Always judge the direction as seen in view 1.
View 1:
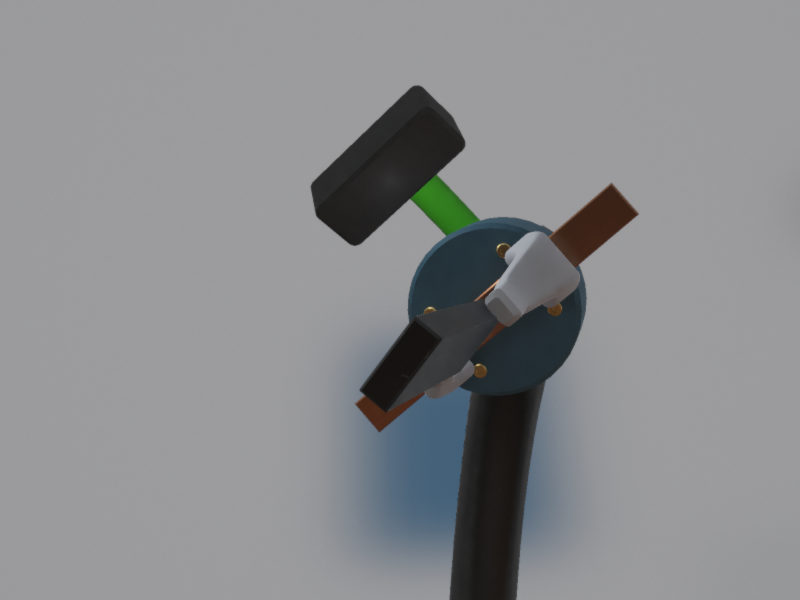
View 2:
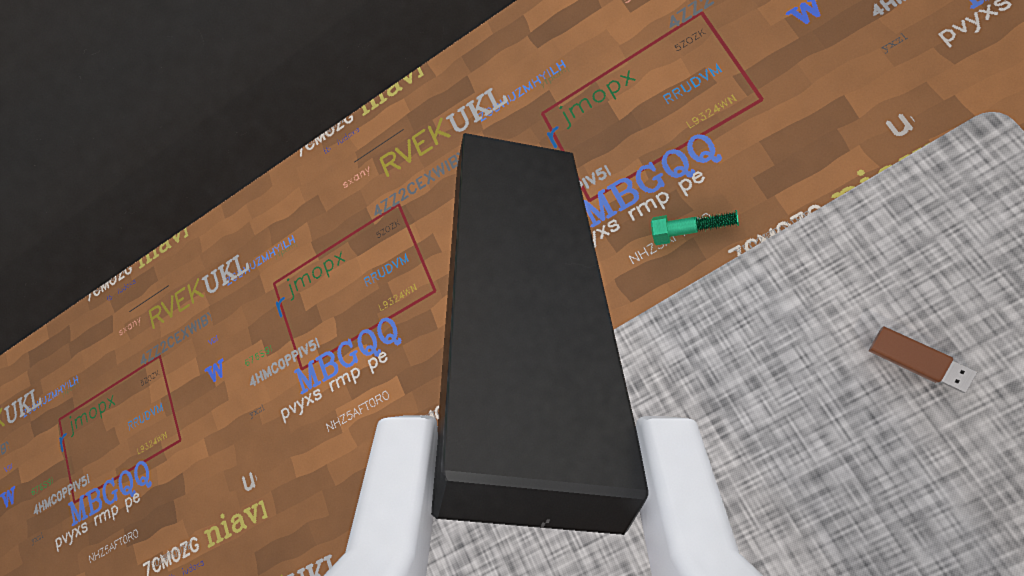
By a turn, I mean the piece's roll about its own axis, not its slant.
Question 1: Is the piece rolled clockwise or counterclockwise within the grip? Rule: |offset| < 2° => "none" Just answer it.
counterclockwise
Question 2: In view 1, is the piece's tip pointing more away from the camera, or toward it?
toward
